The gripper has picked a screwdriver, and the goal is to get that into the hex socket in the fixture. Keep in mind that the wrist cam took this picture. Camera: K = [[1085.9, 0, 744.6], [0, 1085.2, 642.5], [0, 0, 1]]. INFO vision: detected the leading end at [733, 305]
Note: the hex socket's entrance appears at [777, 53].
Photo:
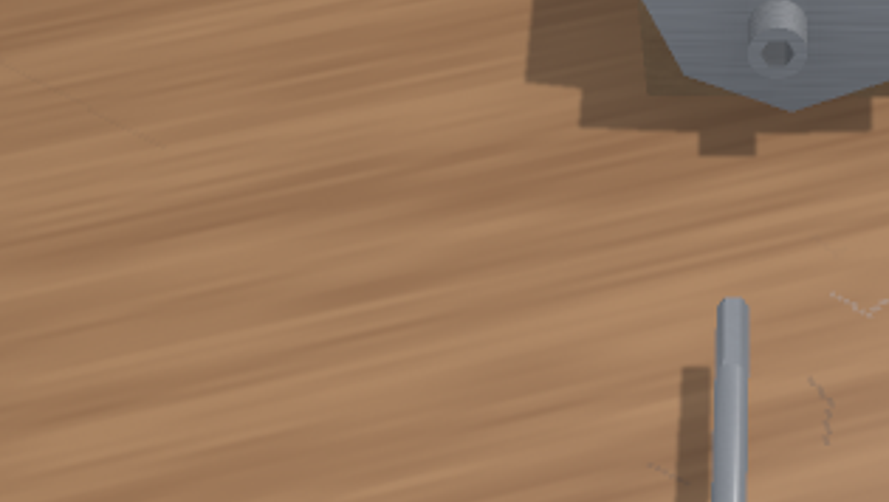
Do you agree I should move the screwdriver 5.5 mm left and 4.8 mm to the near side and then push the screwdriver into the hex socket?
No. That move goes the wrong way. Shift the screwdriver 5.5 mm right and 4.8 mm to the near side. Then push it straight in.

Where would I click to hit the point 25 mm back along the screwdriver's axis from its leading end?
[729, 484]

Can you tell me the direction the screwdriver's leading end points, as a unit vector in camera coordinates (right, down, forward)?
[0.01, -0.94, 0.34]

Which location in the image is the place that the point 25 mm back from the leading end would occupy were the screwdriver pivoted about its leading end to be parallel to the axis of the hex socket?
[731, 484]

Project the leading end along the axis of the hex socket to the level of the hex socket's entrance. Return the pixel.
[735, 84]
